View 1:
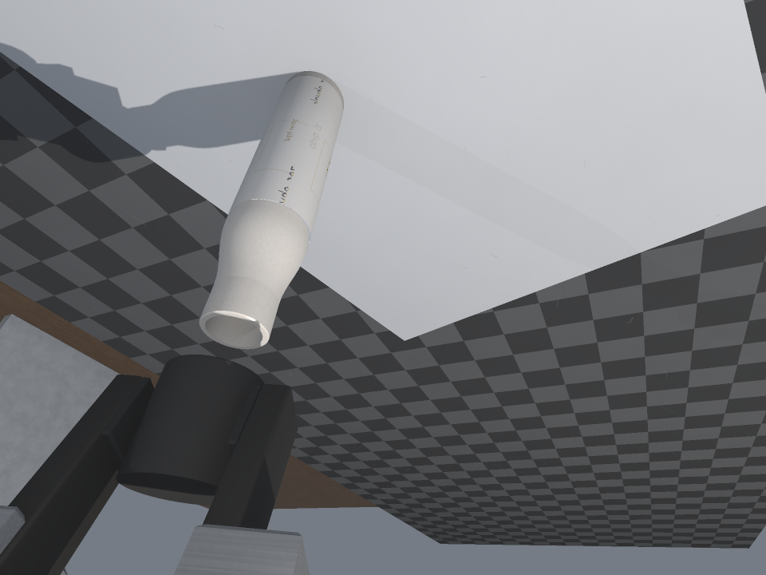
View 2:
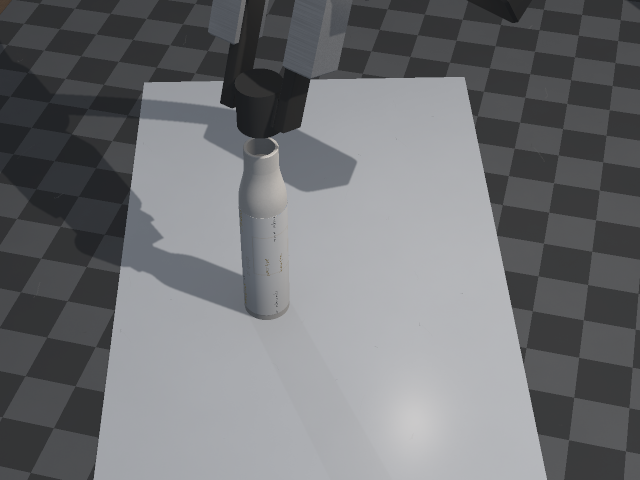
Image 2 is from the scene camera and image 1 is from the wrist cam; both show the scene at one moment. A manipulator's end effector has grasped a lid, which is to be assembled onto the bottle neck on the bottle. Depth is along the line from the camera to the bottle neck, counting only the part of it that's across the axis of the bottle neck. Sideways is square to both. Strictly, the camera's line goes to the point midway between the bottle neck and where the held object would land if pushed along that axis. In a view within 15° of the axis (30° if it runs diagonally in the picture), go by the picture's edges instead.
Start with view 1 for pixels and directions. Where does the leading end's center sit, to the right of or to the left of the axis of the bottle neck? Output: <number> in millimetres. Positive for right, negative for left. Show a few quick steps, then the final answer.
Leading end at x=216, y=379, bottle neck at x=234, y=331
Gap along the axis ≈ 13.8 mm
Pushed straight on, it lands at x=233, y=330
Its miss has a component of 1.3 px left
Scale that way ≈ 4.05 px/mm
Offset = 1.3 / 4.05 = 0.3 mm
Final answer: -0.3

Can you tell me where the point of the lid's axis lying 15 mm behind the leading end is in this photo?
x=194, y=442

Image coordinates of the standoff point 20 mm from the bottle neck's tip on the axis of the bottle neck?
x=208, y=405

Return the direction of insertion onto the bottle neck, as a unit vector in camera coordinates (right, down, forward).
[0.09, -0.78, 0.62]

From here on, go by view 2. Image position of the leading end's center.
x=260, y=124

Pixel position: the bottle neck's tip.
x=260, y=146

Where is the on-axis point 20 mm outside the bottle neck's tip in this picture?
x=259, y=114

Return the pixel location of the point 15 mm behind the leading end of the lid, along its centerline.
x=259, y=99

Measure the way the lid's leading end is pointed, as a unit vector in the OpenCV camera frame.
[0.00, 0.73, 0.69]

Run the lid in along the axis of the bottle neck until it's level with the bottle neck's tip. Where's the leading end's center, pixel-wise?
x=261, y=146
